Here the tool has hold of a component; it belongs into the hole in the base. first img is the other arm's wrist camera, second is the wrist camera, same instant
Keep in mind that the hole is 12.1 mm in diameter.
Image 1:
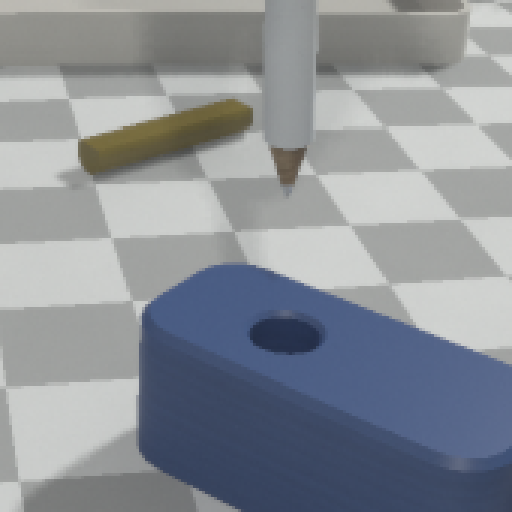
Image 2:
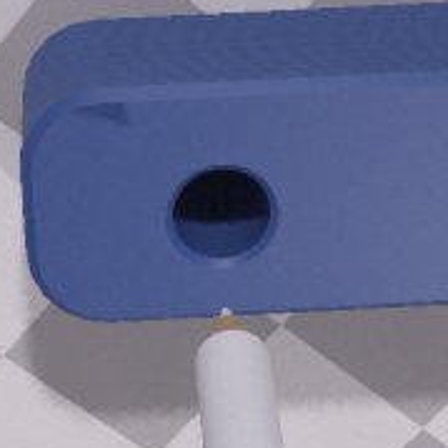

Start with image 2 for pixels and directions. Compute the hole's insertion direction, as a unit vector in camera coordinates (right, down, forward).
[-0.04, -0.49, 0.87]

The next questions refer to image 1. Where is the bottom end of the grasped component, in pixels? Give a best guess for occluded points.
[287, 196]

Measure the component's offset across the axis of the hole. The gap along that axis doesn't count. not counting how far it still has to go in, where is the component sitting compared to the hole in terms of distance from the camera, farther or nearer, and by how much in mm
farther, 0.7 mm

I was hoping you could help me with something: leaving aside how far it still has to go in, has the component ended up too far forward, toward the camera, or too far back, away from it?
back

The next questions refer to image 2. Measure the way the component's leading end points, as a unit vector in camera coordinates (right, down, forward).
[-0.02, -0.55, 0.84]

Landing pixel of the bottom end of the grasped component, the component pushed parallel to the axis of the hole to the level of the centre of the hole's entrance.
[207, 220]

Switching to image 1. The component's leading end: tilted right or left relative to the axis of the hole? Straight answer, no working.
right

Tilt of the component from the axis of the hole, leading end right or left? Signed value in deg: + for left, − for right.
-3

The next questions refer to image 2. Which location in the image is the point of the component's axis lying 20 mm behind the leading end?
[239, 414]

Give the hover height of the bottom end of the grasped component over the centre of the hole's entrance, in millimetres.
24.3 mm

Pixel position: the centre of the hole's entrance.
[222, 217]

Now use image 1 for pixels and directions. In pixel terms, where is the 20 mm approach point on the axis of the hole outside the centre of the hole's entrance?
[295, 224]

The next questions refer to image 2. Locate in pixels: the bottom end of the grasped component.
[225, 311]

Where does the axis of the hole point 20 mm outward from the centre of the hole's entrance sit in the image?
[238, 290]

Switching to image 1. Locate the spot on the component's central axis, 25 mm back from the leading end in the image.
[290, 47]

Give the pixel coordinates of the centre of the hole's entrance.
[285, 331]

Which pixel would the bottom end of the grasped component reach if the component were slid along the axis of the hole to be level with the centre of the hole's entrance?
[275, 328]

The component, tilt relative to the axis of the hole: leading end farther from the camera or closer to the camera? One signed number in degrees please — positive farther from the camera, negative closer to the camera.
3

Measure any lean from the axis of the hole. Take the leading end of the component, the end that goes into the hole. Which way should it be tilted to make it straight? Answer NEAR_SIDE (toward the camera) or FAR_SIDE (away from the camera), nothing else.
NEAR_SIDE
